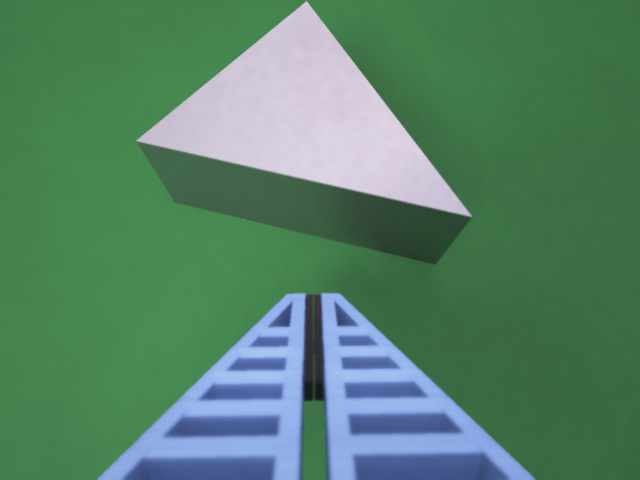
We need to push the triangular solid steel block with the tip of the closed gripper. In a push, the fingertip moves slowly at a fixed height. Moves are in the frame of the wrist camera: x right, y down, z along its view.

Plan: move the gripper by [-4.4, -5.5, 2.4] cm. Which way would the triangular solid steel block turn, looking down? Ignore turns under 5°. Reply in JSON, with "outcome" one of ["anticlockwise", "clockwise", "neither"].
{"outcome": "clockwise"}
